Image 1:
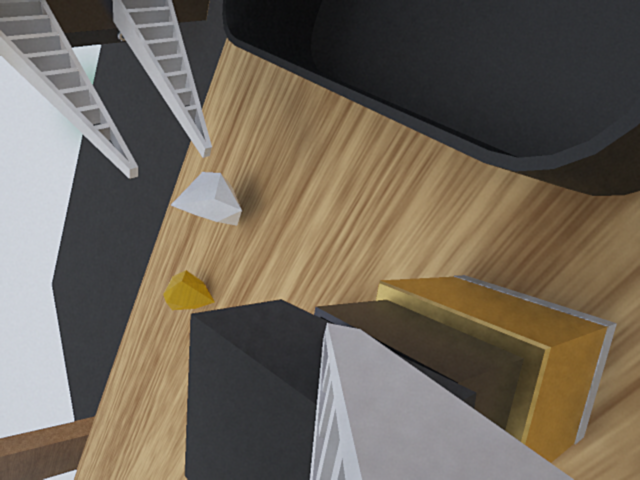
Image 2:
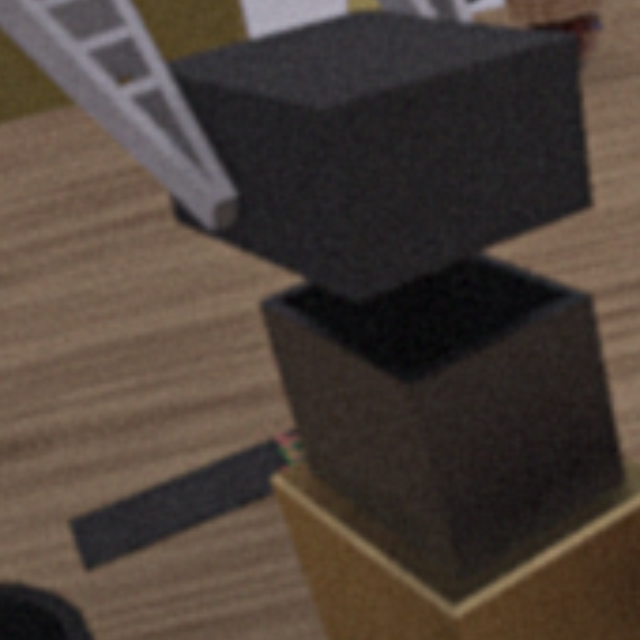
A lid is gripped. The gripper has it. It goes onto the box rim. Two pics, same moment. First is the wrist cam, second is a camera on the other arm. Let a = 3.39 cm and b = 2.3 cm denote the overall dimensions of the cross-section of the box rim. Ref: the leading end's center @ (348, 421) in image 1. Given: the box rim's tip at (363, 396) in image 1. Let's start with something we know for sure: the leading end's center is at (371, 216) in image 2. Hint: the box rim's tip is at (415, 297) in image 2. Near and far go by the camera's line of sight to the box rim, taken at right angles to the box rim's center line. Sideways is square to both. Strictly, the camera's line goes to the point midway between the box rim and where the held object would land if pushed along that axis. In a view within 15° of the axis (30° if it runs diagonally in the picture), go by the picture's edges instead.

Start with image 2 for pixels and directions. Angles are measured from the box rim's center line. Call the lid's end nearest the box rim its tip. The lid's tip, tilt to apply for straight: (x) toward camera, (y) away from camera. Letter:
y
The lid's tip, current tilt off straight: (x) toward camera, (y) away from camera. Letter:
x
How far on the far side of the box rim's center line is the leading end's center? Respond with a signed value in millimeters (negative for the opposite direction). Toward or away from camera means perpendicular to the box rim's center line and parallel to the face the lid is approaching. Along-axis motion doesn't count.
4.2
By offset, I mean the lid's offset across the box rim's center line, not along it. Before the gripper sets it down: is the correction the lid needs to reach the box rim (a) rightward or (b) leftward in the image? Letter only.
a
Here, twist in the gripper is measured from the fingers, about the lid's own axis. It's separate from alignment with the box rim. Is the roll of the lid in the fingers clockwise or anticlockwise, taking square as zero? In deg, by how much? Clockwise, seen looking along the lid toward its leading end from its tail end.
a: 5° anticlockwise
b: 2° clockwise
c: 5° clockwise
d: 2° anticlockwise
a
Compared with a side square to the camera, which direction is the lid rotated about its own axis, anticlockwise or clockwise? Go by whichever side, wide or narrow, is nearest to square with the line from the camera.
anticlockwise
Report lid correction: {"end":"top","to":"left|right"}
{"end":"top","to":"left"}
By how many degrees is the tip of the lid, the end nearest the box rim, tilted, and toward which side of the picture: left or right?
4° to the left
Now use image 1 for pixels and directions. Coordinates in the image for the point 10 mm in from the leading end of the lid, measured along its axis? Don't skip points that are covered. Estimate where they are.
(300, 443)
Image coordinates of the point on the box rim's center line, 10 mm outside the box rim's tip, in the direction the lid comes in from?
(323, 409)
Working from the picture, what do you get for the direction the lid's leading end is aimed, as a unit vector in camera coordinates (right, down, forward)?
[0.76, -0.04, 0.65]
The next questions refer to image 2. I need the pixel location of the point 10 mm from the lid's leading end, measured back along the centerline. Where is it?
(357, 127)
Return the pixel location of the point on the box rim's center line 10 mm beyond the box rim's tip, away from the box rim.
(395, 212)
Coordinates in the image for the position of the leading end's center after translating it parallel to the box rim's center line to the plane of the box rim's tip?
(389, 288)
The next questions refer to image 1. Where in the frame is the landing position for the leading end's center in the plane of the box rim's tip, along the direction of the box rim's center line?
(383, 408)
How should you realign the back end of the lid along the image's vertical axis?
Tilt it up
